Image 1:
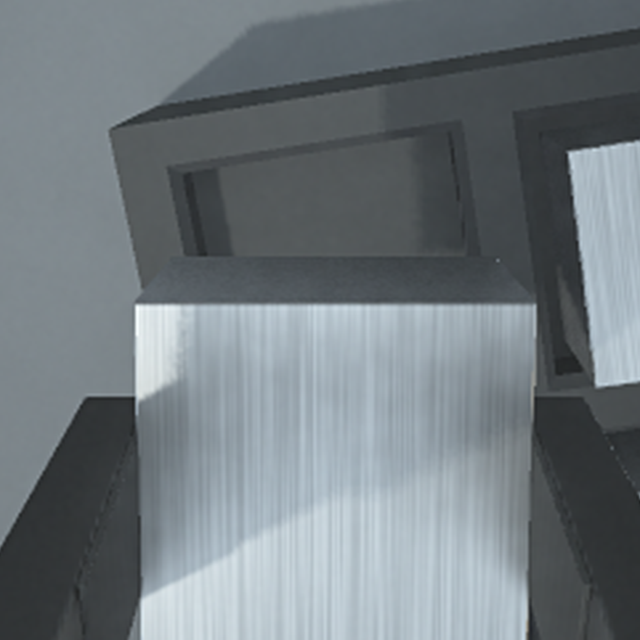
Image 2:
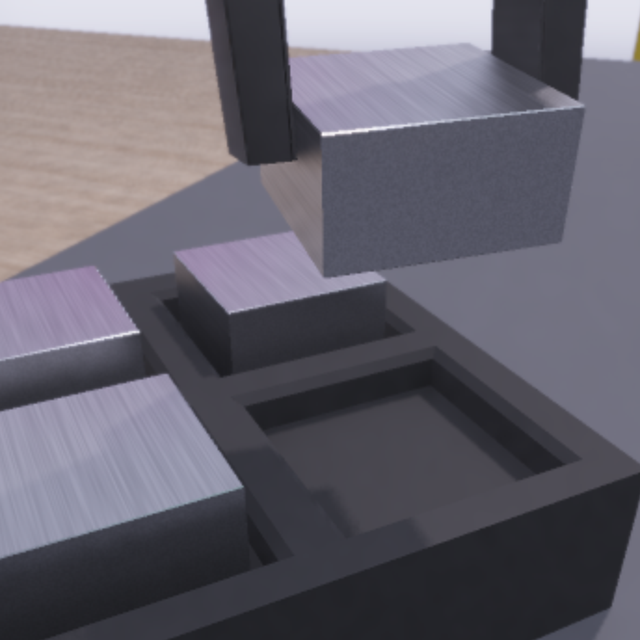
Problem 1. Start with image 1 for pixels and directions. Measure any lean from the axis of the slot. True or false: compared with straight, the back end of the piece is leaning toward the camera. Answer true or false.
true
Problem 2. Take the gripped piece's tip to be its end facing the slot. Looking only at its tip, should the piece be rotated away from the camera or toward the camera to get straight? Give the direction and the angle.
Toward the camera, 4°
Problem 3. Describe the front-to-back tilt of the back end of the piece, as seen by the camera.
Leaning toward the camera
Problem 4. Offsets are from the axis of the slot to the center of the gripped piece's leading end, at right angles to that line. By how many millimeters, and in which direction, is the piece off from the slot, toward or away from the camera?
2.2 mm away from the camera
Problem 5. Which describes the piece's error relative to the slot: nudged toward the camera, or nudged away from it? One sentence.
It's nudged away from the camera.
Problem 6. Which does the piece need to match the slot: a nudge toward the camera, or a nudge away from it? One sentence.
It needs a nudge toward the camera.
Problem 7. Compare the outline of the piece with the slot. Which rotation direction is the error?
Clockwise
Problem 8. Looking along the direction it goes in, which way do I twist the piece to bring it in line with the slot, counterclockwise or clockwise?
Twist it 9° counterclockwise.
